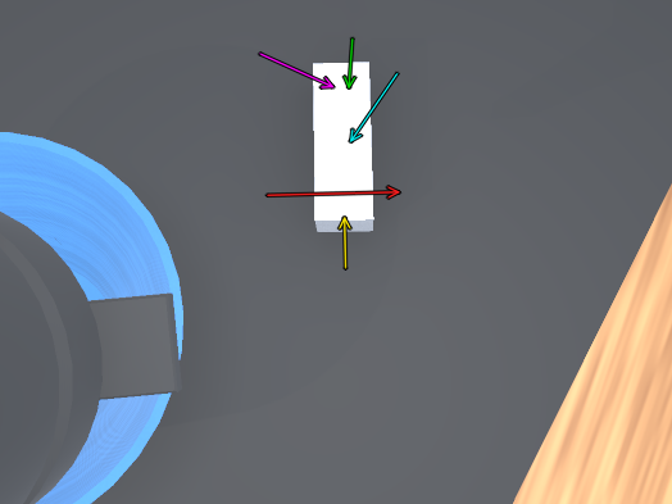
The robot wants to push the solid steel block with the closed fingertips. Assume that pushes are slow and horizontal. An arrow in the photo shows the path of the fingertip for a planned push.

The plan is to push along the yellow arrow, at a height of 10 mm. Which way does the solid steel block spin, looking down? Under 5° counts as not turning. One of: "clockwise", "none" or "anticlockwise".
none

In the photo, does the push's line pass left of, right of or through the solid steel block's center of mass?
Through it

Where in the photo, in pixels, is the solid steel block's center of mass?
[343, 147]

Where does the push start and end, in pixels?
From [345, 268] to [344, 218]
